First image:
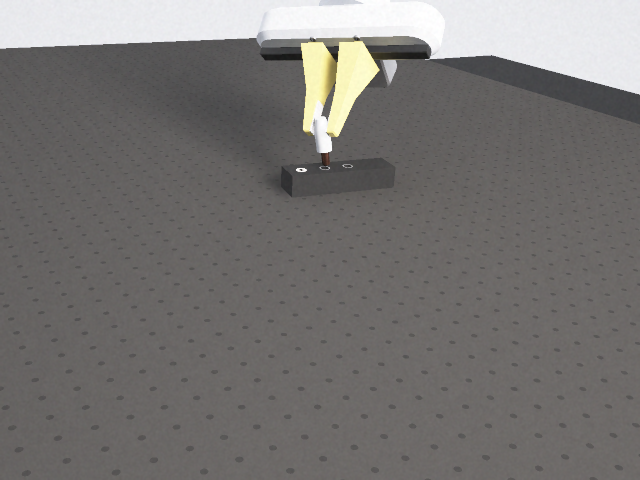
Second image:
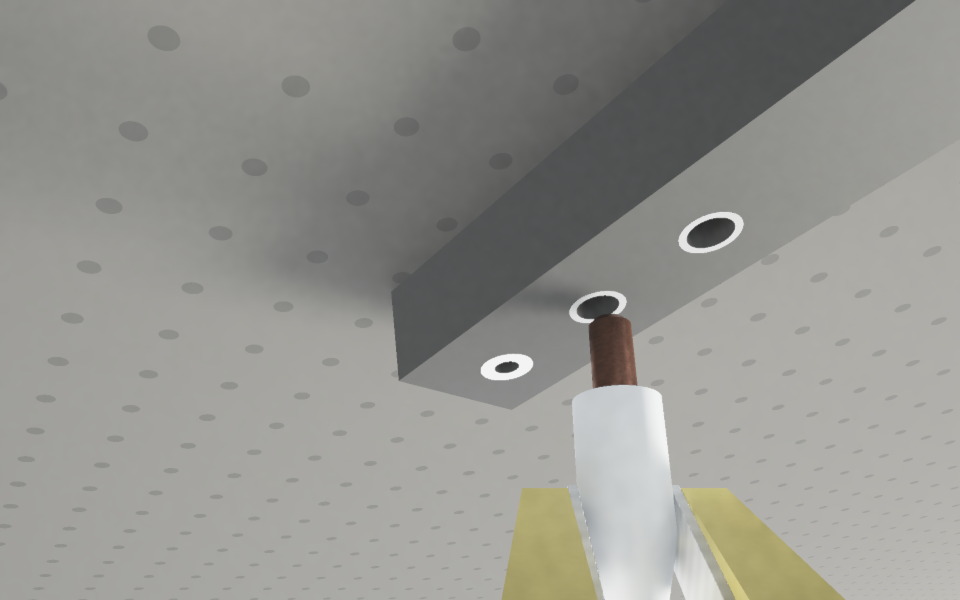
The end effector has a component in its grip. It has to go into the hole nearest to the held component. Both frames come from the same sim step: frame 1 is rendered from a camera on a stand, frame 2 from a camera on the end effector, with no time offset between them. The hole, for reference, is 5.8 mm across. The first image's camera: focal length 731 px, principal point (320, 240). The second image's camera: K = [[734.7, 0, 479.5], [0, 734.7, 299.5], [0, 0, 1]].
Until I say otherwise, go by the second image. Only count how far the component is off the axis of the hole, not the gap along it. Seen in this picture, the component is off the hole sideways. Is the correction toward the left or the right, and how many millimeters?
Toward the left, 1.0 mm

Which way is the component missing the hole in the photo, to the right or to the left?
It's missing it to the right.

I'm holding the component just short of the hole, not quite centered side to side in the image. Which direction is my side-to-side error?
Rightward.

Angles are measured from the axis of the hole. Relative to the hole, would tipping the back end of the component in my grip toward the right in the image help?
Yes

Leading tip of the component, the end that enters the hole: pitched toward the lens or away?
Toward the lens

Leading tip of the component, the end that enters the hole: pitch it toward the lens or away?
Away

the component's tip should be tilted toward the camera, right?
no
